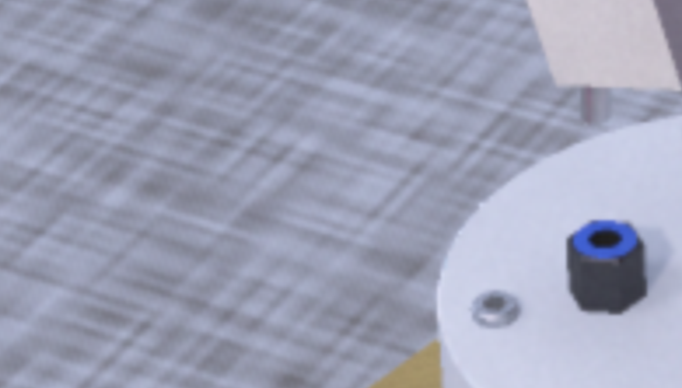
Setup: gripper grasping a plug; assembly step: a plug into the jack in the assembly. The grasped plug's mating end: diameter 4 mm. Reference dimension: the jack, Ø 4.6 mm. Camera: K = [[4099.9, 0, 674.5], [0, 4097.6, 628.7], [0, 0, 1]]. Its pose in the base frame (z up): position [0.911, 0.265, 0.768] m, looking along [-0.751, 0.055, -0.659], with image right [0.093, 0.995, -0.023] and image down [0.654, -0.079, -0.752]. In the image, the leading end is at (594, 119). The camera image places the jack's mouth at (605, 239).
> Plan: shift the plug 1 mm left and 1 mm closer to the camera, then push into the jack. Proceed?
No. That move goes the wrong way. Tilt the plug's rear end 4° left, pivoting on its leading end. Shift the plug 1 mm right and 1 mm closer to the camera. Then guide it straight in.
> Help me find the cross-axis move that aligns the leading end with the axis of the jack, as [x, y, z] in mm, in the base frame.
[0.6, 0.7, 0.0]
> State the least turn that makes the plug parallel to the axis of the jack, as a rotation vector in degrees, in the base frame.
[4, 0, 0]
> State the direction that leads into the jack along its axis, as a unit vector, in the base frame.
[0.00, 0.00, -1.00]
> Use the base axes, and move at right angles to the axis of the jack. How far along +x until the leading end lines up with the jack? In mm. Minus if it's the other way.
1
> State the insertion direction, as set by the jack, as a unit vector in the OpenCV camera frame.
[0.02, 0.75, 0.66]
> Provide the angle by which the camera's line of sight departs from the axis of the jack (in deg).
54°
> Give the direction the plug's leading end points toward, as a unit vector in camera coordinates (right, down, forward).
[-0.05, 0.76, 0.65]
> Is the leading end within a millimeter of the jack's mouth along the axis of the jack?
No
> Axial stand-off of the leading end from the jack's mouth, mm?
19 mm
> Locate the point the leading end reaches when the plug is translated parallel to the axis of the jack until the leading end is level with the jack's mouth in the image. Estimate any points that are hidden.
(599, 237)
